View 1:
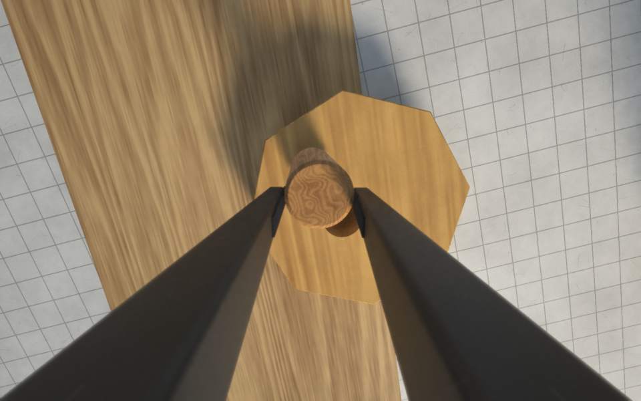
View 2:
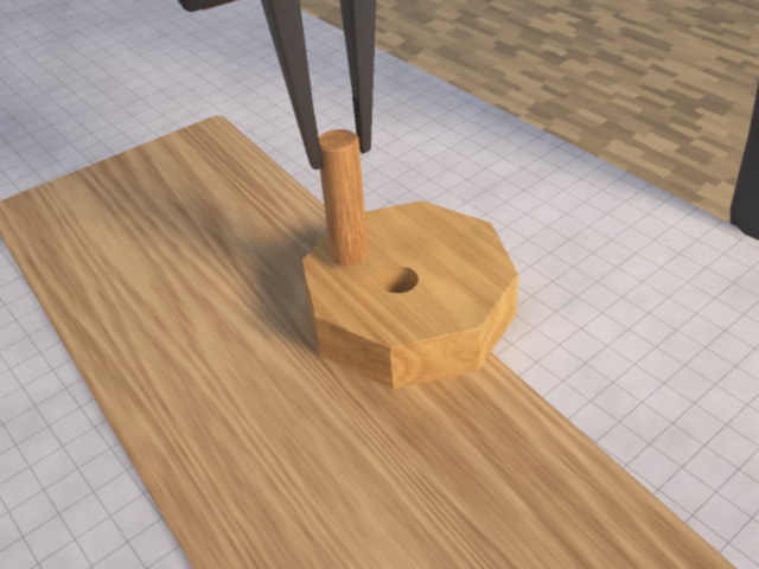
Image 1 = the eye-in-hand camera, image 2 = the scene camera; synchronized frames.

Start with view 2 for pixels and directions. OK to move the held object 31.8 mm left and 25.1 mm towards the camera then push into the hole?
No. That move goes the wrong way. Tilt the held object's rear end 3 degrees towards the camera, pivoting on its tip. Shift the held object 31.8 mm right and 25.1 mm towards the camera. Then push it straight in.
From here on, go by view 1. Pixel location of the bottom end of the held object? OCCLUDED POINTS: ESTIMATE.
[312, 168]
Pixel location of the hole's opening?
[342, 218]
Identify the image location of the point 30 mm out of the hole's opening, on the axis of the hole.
[346, 233]
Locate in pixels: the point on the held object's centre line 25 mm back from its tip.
[313, 173]
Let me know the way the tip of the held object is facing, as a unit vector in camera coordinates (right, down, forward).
[-0.05, -0.20, 0.98]
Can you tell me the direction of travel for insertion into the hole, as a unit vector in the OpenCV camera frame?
[-0.03, -0.24, 0.97]
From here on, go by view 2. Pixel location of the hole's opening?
[398, 279]
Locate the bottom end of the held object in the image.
[349, 254]
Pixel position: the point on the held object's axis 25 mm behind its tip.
[346, 226]
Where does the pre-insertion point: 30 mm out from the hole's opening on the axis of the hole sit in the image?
[396, 246]
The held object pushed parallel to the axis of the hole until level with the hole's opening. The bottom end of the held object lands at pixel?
[350, 259]
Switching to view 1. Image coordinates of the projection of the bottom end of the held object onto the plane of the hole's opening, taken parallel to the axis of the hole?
[312, 167]
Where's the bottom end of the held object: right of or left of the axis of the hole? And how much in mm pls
20.2 mm left
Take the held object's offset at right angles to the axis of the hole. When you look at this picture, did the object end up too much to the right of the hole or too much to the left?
left
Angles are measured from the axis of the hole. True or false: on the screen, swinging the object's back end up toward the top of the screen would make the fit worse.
True
